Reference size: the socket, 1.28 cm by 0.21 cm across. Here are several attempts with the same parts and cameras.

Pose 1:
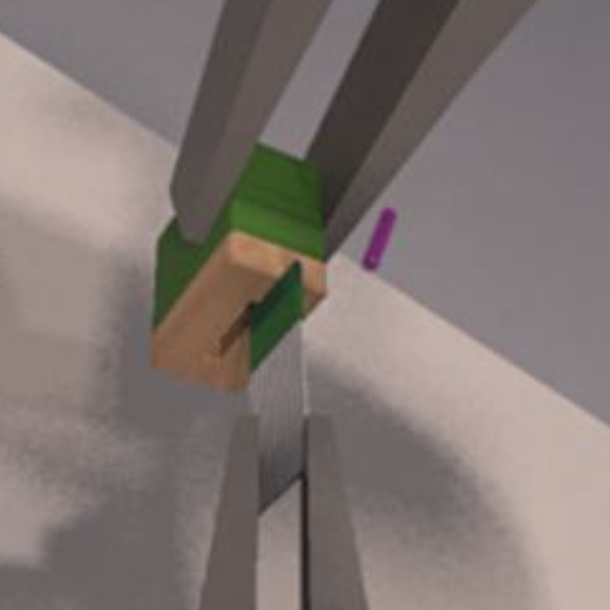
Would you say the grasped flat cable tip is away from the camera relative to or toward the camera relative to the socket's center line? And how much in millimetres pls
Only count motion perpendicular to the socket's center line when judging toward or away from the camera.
toward, 9.0 mm
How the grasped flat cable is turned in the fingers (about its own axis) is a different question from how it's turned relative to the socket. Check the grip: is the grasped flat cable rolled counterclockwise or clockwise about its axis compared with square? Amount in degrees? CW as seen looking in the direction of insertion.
clockwise, 28.3 degrees
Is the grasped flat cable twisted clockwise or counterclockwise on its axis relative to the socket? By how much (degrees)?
clockwise, 0.8 degrees
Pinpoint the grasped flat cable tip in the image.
[274, 289]
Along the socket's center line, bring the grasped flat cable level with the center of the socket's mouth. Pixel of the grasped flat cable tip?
[274, 286]
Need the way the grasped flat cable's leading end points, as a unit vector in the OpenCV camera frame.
[-0.01, -0.75, 0.66]

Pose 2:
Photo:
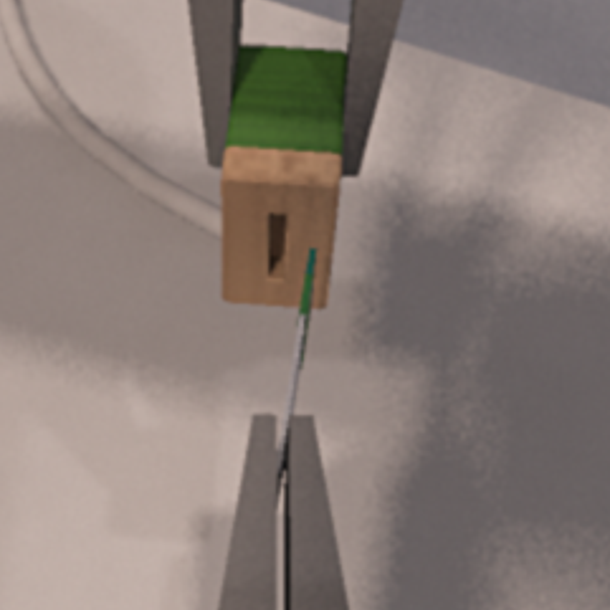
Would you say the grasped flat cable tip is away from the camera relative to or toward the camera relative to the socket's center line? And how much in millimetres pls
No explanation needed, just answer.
0.0 mm
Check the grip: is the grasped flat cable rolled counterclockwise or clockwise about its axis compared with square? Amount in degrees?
counterclockwise, 0.2 degrees
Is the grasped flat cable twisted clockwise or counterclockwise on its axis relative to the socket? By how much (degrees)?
0.0 degrees
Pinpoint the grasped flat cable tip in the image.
[310, 277]
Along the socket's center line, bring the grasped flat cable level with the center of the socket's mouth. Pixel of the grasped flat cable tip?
[312, 251]
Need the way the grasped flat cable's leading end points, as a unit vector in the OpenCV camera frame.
[0.16, -0.82, 0.55]

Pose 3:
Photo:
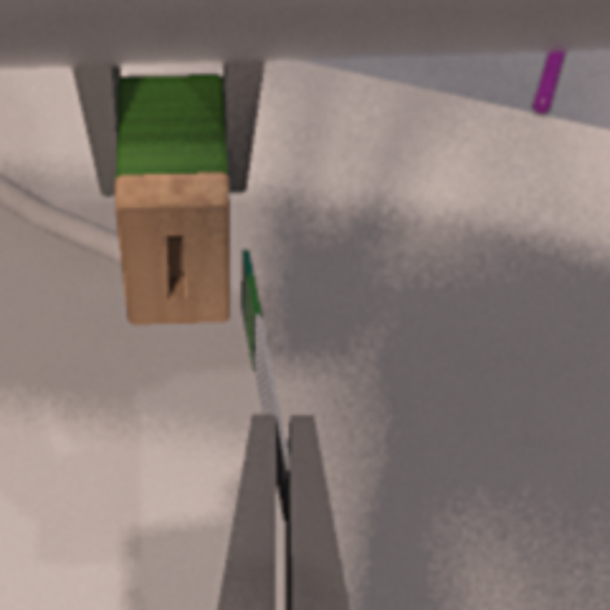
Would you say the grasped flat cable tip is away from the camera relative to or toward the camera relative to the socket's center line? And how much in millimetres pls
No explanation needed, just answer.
toward, 5.6 mm
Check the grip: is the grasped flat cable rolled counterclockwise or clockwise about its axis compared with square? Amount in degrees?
clockwise, 0.1 degrees
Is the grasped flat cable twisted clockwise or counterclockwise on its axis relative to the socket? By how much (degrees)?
0.0 degrees
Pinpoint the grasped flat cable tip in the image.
[244, 279]
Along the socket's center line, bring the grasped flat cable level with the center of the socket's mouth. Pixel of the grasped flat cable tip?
[242, 238]
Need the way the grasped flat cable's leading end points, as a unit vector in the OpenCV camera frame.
[-0.15, -0.81, 0.57]

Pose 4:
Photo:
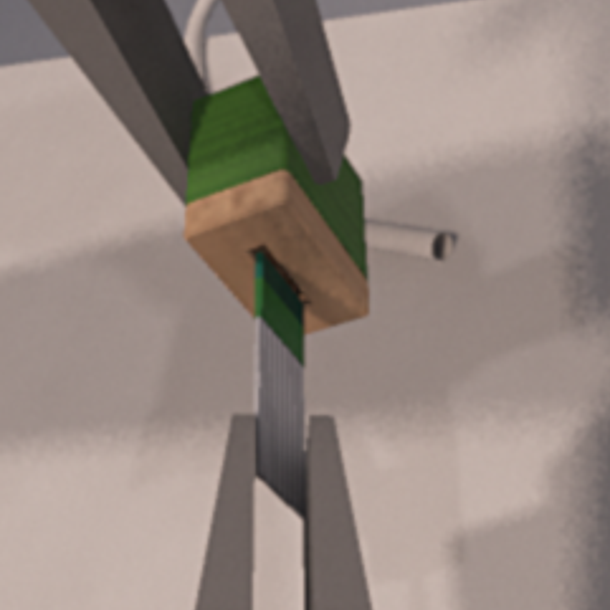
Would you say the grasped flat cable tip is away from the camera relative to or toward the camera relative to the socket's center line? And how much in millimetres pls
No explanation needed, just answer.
toward, 0.1 mm
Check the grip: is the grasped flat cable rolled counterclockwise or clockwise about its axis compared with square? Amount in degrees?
counterclockwise, 29.0 degrees
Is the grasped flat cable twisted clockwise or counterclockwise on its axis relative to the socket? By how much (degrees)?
0.0 degrees
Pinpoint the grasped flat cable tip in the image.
[280, 279]
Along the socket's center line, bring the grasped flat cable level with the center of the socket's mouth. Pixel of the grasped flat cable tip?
[280, 278]
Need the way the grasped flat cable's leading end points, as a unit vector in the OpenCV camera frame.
[0.02, -0.81, 0.59]

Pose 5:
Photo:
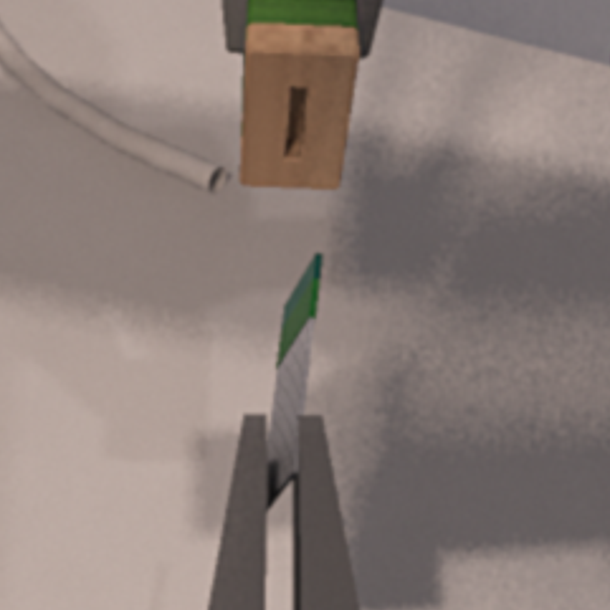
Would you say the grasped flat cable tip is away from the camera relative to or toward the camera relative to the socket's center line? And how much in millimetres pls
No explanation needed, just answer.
away, 4.8 mm
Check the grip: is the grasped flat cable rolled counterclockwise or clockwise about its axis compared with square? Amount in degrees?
clockwise, 17.5 degrees
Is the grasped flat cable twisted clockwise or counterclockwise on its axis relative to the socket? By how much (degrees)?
clockwise, 15.8 degrees
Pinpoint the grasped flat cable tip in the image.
[303, 280]
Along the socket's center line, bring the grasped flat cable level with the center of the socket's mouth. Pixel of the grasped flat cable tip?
[301, 151]
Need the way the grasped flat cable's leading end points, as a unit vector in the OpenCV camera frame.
[0.12, -0.80, 0.59]

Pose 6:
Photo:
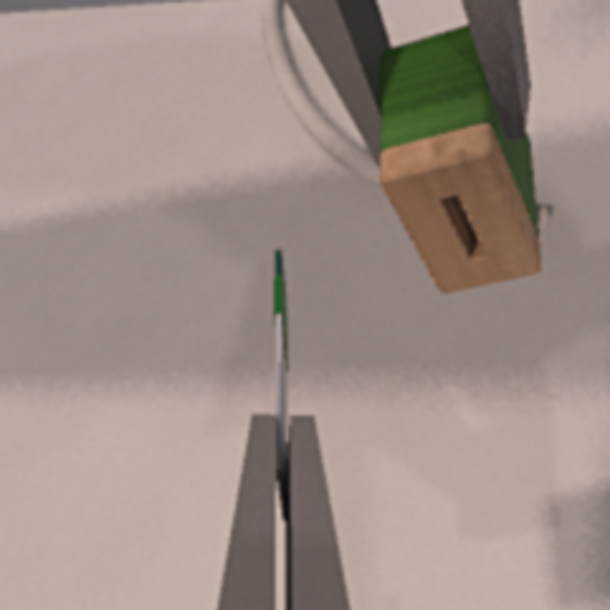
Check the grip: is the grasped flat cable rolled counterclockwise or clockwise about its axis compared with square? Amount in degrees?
counterclockwise, 5.9 degrees
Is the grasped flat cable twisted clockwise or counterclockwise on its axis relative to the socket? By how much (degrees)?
clockwise, 20.2 degrees
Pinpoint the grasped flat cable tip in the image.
[281, 279]
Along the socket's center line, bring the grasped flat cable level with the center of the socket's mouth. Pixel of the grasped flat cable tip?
[285, 223]
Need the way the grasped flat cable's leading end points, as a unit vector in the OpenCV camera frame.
[0.02, -0.81, 0.59]

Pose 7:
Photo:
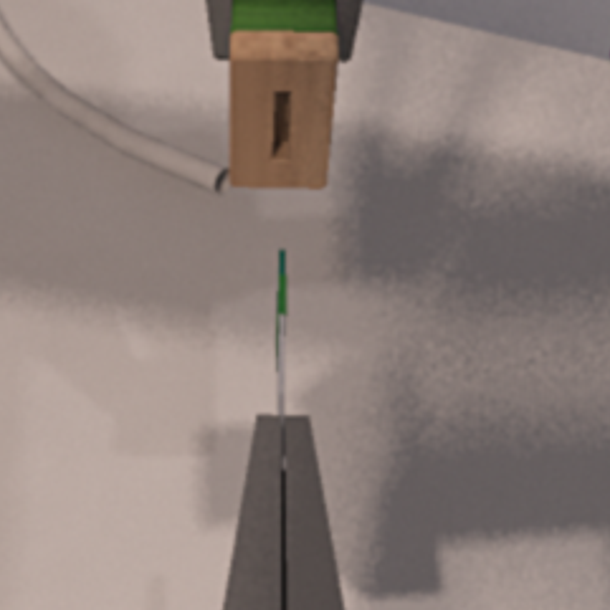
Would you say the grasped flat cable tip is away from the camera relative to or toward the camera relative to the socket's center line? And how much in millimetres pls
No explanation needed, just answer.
0.0 mm
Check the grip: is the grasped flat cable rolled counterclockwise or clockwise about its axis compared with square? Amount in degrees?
0.0 degrees
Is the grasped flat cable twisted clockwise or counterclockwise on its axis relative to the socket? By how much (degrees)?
0.0 degrees
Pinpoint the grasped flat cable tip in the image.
[280, 279]
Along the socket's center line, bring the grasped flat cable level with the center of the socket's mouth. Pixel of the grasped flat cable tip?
[281, 127]
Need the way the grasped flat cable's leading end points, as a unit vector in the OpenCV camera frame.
[0.02, -0.81, 0.59]
